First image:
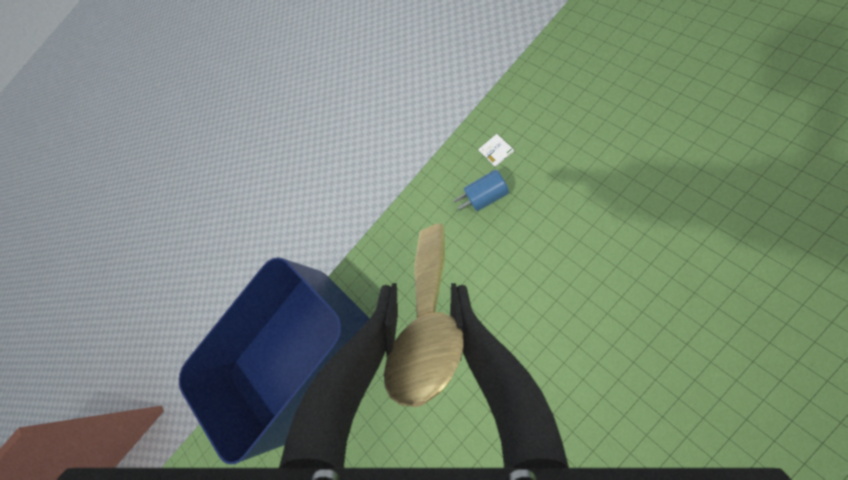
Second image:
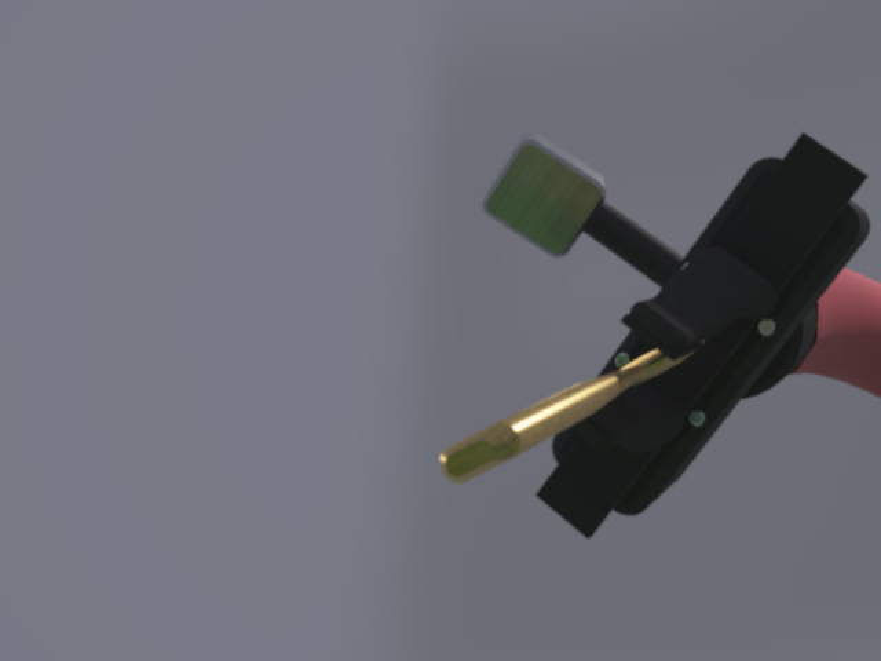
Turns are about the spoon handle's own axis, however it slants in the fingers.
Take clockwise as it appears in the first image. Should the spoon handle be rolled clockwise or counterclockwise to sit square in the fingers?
Clockwise
